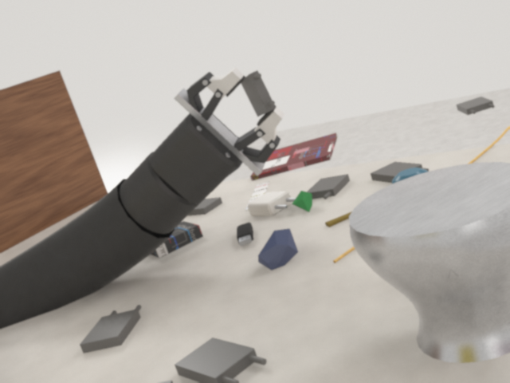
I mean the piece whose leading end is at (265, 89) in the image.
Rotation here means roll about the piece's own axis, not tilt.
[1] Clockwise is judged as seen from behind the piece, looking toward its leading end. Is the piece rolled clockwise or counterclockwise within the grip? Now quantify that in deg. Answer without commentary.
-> 21° counterclockwise

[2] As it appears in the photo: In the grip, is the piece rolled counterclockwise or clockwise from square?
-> Clockwise

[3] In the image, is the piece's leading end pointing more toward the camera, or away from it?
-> Toward

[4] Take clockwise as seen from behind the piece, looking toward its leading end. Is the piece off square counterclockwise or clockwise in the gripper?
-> Counterclockwise
